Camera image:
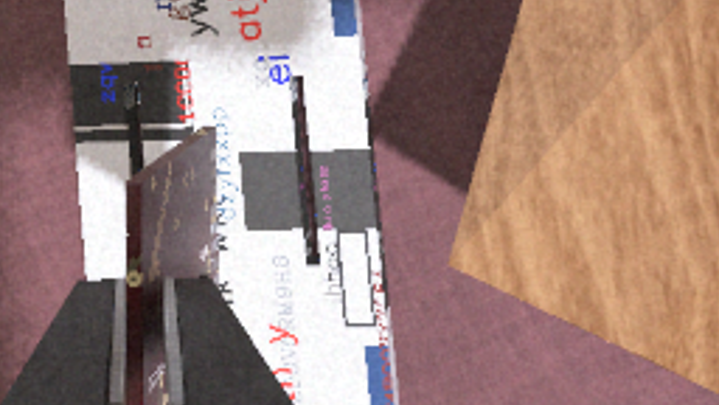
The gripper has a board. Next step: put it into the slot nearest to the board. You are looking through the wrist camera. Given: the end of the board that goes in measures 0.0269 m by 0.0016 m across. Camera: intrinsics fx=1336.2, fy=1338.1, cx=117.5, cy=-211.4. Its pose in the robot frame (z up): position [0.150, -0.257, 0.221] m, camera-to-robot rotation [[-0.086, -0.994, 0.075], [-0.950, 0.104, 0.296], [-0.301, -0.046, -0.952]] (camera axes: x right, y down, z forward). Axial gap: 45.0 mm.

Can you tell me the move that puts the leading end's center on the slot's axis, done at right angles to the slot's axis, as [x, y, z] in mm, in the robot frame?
[-1.7, -2.9, 0.0]

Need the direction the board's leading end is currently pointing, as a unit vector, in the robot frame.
[-0.04, 0.04, -1.00]

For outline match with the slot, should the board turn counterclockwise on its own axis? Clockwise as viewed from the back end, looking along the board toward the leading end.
Yes

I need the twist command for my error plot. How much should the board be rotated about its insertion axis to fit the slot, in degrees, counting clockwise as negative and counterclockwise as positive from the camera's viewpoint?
4°

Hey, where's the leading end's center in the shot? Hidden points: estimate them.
(211, 245)

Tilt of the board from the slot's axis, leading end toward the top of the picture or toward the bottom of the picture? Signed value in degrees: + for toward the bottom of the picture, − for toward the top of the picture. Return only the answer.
3

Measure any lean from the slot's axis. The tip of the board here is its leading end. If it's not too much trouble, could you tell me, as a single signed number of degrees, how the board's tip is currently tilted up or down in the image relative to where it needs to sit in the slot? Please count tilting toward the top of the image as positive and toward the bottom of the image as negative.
-3°

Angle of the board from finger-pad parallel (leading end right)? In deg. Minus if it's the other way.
14

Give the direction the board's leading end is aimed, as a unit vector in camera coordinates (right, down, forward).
[0.27, 0.09, 0.96]

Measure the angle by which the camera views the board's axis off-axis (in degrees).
17°

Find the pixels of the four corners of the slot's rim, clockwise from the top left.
(288, 76), (302, 76), (320, 266), (306, 266)

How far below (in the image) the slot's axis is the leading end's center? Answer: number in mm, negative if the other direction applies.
-1.4

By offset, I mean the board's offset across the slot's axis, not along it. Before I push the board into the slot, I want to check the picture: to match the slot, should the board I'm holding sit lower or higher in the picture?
lower

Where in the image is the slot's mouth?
(304, 171)

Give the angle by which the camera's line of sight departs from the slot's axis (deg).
16°

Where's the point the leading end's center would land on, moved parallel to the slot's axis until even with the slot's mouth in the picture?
(283, 159)

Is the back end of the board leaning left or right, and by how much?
Right, 2°

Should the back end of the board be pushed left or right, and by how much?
Left, 2°

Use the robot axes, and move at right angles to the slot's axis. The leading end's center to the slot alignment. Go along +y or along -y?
-y
